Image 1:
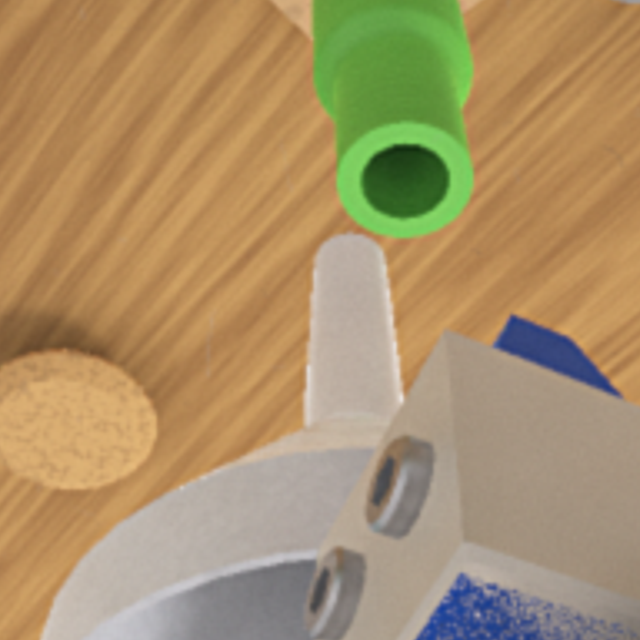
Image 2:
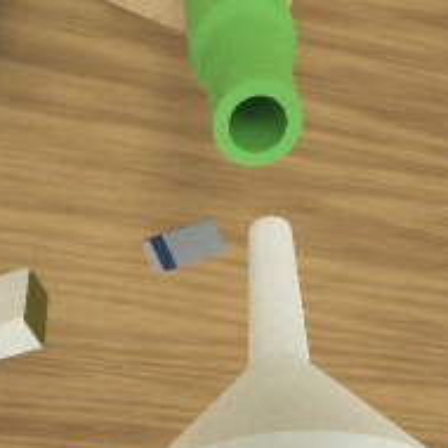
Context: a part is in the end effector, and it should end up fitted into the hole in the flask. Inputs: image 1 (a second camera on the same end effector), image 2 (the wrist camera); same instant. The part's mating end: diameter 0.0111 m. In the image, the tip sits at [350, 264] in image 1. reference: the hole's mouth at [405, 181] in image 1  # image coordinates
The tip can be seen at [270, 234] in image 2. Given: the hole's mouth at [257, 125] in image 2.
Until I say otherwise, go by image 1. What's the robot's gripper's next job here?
Swing the part's tail end 5° away from the camera, pivoting on its tip. Move the part 8.2 mm right and 4.3 mm away from the camera. Then guide it straight in.
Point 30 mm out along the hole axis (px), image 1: [419, 308]
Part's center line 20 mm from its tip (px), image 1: [352, 355]
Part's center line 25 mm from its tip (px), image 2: [275, 321]
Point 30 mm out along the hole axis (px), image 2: [273, 208]
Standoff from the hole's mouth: 25.5 mm
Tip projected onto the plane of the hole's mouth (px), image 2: [257, 164]
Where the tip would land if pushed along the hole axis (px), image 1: [345, 160]
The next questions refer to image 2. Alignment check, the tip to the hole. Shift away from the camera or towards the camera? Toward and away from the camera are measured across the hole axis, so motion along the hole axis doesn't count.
Towards
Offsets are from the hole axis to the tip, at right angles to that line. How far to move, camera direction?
9.1 mm toward the camera.
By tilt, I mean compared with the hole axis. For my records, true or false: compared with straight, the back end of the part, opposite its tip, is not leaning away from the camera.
False
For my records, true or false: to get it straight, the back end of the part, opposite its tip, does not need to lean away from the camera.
True
